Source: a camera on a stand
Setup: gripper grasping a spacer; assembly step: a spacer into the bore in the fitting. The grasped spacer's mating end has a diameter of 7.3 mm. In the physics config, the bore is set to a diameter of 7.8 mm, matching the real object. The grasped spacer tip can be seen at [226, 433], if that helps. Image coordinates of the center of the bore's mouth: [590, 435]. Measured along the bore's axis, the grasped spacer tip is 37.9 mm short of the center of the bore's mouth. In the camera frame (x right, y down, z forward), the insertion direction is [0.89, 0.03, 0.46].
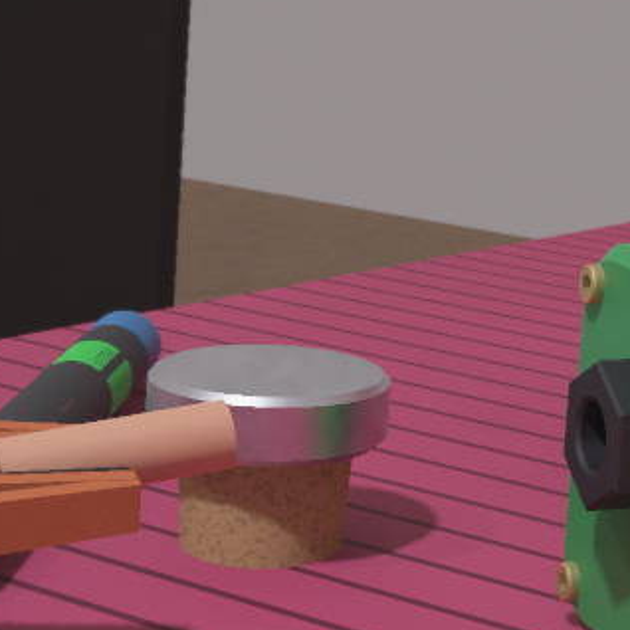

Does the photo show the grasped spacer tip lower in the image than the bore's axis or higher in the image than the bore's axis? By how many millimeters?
1.8 mm higher
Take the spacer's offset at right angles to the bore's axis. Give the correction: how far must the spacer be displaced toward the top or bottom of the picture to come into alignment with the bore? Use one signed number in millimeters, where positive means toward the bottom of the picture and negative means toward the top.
+1.8 mm
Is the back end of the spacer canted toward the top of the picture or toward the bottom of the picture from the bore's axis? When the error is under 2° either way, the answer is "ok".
Down
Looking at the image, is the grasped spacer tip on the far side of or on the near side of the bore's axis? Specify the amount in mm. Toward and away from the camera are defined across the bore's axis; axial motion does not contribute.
8.5 mm to the far side
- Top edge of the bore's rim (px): [589, 400]
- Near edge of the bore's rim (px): [604, 435]
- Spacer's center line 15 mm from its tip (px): [80, 460]
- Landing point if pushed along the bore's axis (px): [560, 420]
